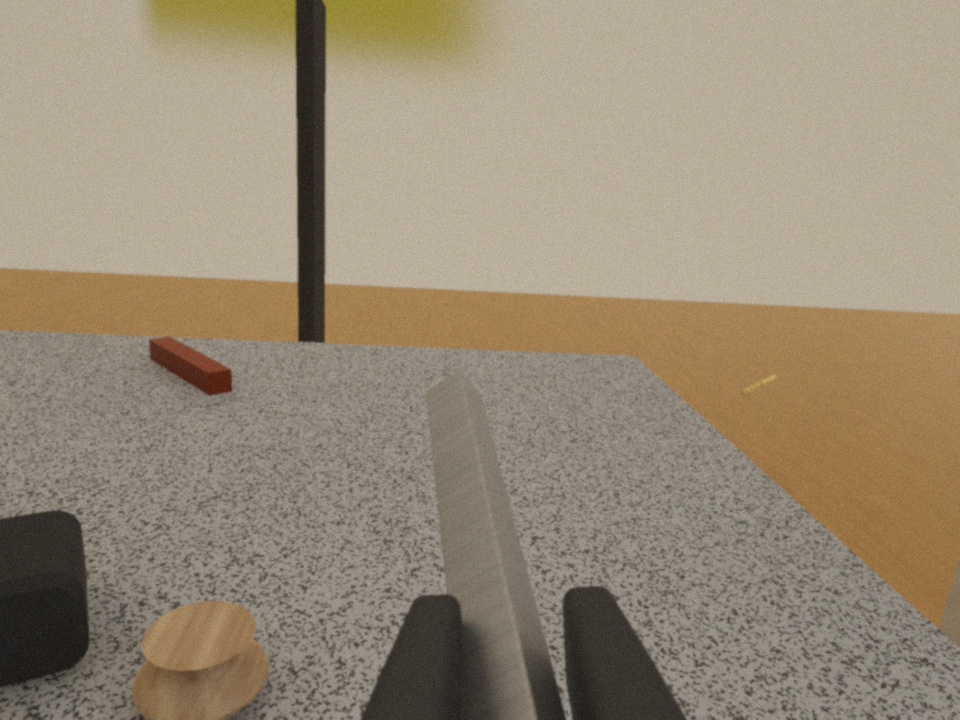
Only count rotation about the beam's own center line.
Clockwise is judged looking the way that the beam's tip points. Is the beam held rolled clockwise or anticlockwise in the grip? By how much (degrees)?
29 degrees anticlockwise
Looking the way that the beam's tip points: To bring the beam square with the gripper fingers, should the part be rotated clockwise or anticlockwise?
clockwise
